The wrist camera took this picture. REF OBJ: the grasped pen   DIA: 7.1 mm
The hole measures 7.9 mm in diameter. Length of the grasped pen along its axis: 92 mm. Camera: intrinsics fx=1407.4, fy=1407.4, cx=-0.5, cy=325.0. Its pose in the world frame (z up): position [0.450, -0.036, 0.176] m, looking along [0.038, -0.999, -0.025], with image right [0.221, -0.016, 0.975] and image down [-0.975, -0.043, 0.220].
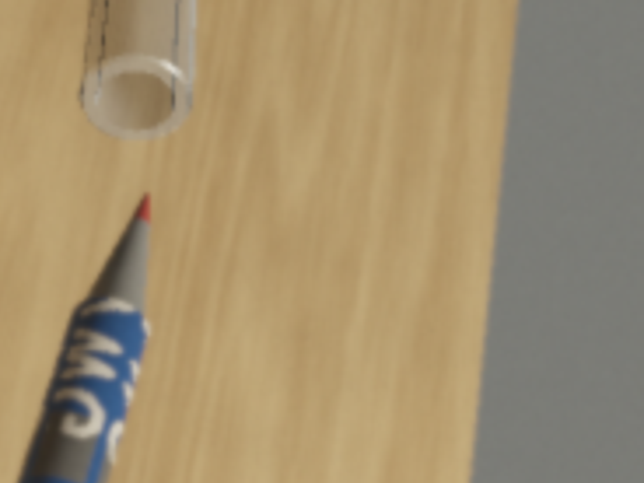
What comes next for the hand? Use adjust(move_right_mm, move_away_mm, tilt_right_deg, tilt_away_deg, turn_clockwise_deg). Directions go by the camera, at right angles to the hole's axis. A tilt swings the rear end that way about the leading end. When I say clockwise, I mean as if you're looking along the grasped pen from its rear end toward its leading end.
adjust(-1.8, -0.1, 9, -1, 0)

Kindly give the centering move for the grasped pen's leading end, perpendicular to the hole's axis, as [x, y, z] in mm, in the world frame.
[-0.2, -0.1, -1.8]

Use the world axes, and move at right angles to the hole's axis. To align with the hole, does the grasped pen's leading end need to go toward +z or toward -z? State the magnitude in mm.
-z, 1.8 mm

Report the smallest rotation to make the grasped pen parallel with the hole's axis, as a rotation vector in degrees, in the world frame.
[5, 8, -2]

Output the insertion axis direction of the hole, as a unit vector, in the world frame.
[0.80, -0.60, -0.08]
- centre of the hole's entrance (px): (135, 101)
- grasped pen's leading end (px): (147, 195)
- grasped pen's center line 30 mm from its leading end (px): (71, 451)
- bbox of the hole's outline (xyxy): [96, 71, 174, 130]
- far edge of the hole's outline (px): (133, 130)
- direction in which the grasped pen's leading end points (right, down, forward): [0.27, -0.75, 0.60]
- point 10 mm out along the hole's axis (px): (130, 170)
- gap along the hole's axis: 13.1 mm
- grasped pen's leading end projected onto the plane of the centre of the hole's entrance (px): (153, 103)
